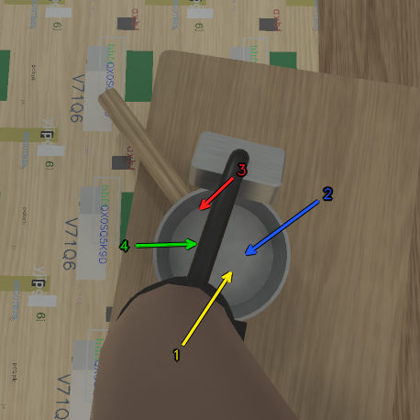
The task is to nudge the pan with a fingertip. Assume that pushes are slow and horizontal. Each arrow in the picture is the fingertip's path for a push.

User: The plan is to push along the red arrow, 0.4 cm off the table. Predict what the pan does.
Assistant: It slides, and turns counterclockwise by about 15° (seen from above).
